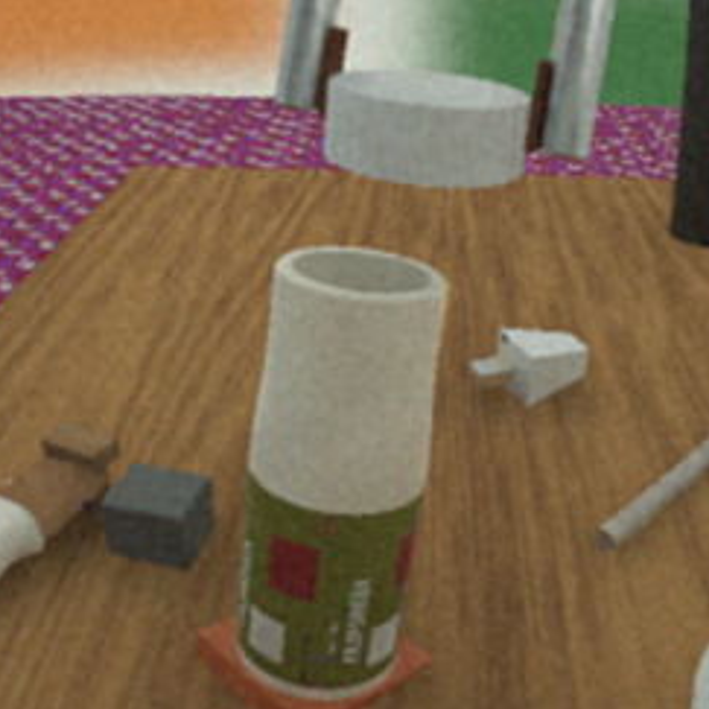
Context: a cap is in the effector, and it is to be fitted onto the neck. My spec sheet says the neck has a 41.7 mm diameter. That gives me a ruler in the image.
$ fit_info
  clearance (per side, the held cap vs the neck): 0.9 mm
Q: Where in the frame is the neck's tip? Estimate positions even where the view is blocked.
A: [362, 270]
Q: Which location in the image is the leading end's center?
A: [423, 159]
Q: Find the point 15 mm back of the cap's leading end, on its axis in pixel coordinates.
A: [429, 97]
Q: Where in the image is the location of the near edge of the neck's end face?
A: [356, 295]
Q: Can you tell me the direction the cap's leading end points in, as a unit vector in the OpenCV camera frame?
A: [-0.09, 0.95, 0.29]
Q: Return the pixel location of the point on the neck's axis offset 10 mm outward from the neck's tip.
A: [367, 230]
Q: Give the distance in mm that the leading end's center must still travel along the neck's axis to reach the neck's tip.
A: 28.2 mm
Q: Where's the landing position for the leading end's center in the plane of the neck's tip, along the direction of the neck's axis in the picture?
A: [407, 271]
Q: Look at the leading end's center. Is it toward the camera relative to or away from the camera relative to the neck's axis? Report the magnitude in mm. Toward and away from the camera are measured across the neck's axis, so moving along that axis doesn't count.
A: Hard to tell from this view: probably between 3.0 mm toward and 8.0 mm away. I'd look again from closer, or from another side.
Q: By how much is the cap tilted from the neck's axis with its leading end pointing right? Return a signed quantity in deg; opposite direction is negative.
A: +2
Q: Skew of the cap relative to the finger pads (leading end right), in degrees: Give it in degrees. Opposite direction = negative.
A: +2
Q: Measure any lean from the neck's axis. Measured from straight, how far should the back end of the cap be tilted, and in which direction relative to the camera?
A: 5°, away from the camera
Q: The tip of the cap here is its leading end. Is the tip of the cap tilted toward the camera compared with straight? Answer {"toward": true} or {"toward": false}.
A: {"toward": false}
